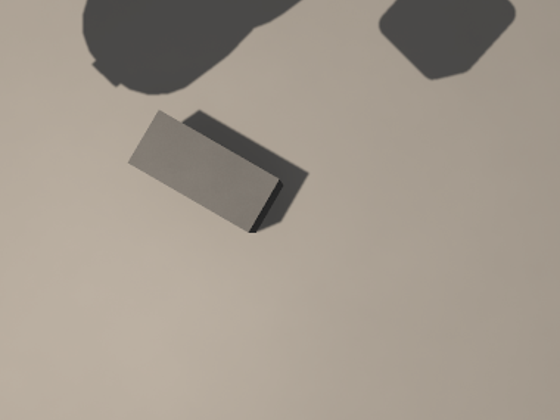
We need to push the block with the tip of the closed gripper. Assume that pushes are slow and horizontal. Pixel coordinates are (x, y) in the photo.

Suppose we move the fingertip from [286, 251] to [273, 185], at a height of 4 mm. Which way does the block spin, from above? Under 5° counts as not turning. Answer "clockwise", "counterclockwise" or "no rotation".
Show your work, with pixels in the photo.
In the photo, it goes mostly up.
The center of mass is at [210, 174]. Projected to the push's height, it's at [215, 177].
The push's line passes right of the center of mass.
Pushing up, right of the center of mass, turns it counterclockwise.
Answer: counterclockwise
